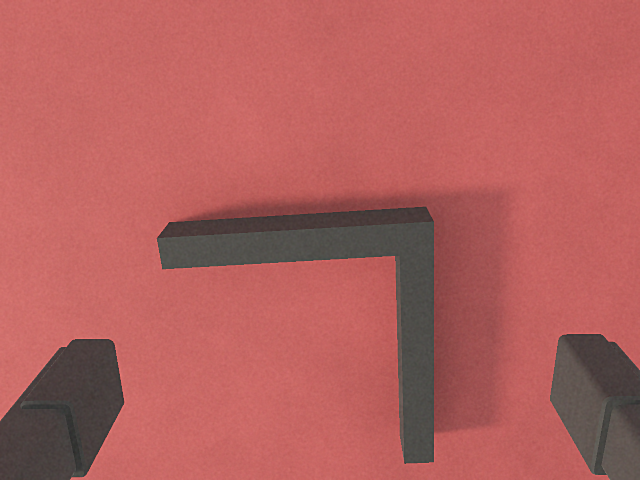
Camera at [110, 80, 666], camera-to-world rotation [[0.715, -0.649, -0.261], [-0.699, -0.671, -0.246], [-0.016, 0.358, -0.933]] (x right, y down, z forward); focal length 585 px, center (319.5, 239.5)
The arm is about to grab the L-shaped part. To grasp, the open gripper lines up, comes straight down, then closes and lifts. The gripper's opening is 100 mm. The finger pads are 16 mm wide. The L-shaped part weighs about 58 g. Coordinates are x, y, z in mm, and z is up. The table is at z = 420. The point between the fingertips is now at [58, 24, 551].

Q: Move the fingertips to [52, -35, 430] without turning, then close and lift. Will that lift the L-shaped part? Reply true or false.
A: true

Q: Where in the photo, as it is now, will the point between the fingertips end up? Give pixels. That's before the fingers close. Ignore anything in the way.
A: [415, 306]

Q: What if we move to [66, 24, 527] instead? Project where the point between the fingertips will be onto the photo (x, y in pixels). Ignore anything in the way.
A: [356, 301]

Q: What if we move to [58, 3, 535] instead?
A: [388, 385]
